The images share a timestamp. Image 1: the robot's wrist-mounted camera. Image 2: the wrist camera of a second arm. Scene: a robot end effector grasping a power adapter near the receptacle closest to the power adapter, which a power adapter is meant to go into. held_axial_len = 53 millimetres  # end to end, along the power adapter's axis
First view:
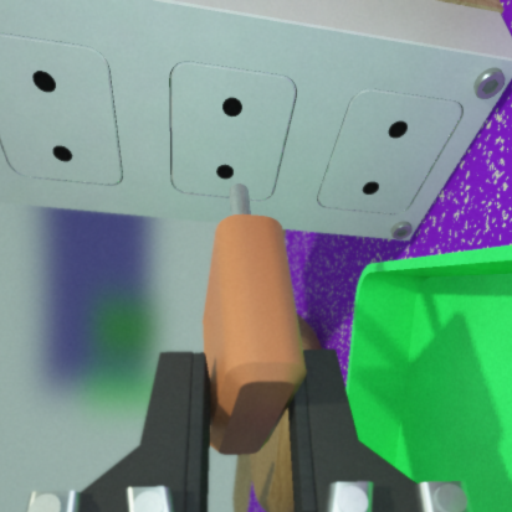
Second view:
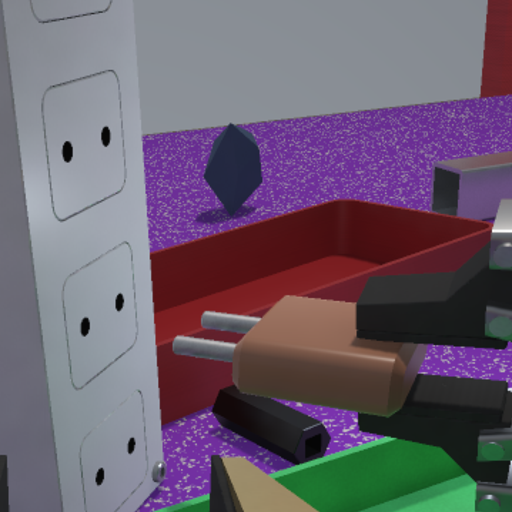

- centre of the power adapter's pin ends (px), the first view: (232, 222)
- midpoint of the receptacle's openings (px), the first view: (228, 141)
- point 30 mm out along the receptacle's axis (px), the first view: (229, 226)
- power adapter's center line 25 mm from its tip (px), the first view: (240, 304)
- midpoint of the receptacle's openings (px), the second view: (102, 314)
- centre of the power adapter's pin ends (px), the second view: (189, 331)
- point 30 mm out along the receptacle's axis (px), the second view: (211, 324)
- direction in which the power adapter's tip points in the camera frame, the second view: [-0.89, -0.16, 0.42]
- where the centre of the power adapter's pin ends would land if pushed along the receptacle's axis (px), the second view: (98, 322)
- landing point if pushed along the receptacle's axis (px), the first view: (231, 151)
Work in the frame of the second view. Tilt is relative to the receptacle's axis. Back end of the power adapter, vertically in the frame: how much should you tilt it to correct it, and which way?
2°, up
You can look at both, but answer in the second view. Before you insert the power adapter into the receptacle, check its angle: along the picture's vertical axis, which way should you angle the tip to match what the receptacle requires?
Down
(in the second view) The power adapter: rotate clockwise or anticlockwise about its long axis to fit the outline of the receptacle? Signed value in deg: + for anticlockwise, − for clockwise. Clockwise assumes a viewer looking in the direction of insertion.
2
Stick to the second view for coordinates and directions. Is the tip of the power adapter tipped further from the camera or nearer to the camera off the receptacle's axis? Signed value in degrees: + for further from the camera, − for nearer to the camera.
-3
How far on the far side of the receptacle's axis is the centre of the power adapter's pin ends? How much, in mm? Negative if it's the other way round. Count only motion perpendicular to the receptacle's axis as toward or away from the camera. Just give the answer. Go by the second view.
-2
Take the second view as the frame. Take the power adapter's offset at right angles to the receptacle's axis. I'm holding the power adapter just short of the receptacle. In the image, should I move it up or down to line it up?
up
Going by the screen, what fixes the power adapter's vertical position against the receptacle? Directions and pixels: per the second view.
Bring it higher
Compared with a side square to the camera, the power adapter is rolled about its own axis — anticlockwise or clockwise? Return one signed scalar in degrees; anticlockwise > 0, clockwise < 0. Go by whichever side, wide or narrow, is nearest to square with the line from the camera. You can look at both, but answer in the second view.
22
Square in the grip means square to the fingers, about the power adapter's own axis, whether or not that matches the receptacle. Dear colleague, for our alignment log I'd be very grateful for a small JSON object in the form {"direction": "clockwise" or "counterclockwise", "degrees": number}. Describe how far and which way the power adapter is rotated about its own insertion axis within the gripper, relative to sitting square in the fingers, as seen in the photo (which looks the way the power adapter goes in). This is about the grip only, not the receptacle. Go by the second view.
{"direction": "clockwise", "degrees": 10}
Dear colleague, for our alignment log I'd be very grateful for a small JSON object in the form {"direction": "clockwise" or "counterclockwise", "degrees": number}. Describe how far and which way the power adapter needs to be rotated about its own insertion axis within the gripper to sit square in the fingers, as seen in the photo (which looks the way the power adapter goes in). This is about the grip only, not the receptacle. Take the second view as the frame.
{"direction": "counterclockwise", "degrees": 10}
